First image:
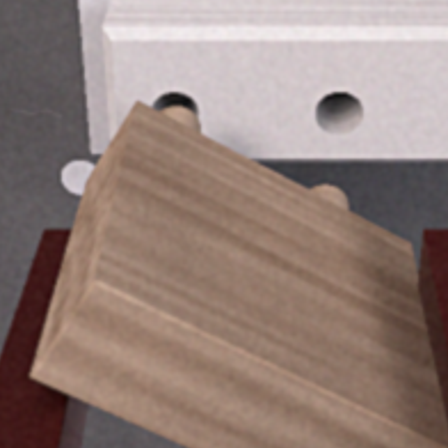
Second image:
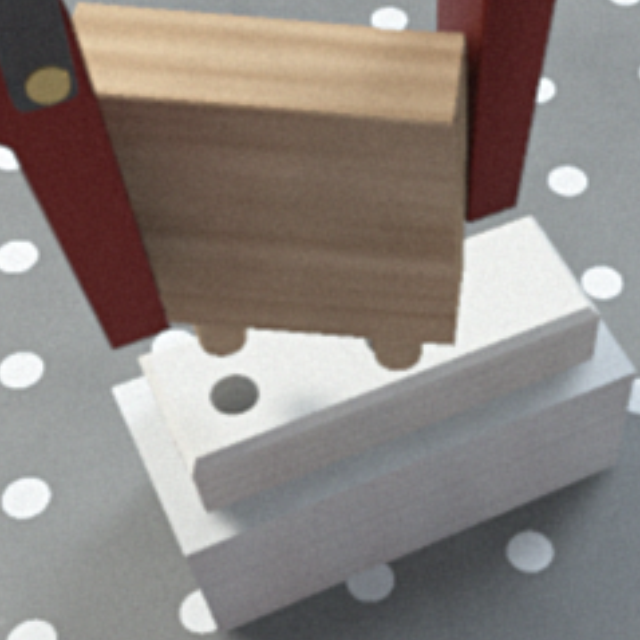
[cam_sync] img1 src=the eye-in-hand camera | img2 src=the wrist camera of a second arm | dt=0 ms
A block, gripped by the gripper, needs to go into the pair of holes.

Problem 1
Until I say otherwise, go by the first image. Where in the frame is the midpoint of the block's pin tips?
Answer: [251, 165]
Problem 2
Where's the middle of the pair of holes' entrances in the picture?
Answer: [257, 113]
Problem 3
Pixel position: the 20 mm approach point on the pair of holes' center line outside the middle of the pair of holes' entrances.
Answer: [256, 170]
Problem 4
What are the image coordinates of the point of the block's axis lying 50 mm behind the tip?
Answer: [248, 363]
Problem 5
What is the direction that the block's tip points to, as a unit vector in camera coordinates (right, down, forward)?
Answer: [0.00, -0.41, 0.91]
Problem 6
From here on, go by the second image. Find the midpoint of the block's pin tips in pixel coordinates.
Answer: [311, 346]
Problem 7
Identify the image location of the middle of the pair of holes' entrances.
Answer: [312, 365]
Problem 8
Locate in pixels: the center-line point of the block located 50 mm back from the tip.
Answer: [271, 119]
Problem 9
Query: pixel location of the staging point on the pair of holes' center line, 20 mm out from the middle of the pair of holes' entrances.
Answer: [300, 293]
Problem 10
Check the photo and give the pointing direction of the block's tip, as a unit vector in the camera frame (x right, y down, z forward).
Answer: [-0.04, 0.47, 0.88]
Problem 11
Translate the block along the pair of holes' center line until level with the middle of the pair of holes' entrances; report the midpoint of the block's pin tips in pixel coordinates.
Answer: [317, 384]
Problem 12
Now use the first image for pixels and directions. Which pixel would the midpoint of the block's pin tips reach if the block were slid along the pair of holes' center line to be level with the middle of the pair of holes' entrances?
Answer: [252, 134]
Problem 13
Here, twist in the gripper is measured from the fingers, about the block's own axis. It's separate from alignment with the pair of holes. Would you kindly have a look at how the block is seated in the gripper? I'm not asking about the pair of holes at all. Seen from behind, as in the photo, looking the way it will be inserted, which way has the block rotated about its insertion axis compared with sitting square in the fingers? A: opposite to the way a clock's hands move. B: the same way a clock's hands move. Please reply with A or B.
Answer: B
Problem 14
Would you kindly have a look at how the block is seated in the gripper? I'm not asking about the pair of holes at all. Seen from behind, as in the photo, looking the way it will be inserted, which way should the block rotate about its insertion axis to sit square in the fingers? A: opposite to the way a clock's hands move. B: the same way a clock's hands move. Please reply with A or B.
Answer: A
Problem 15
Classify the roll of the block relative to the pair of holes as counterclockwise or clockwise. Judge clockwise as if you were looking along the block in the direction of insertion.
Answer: Clockwise
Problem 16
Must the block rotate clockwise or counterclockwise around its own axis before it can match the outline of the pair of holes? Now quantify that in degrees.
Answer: Counterclockwise, 31 deg
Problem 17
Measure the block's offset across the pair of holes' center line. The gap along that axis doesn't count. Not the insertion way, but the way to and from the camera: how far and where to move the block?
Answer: 4.5 mm closer to the camera
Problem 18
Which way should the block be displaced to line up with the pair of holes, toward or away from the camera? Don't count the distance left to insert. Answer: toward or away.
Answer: toward
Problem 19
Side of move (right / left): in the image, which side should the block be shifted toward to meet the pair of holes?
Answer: Right
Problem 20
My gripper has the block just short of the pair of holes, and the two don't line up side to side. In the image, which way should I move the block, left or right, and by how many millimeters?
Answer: Right, 0.9 mm
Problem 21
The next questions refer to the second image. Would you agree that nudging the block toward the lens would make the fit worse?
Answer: Yes
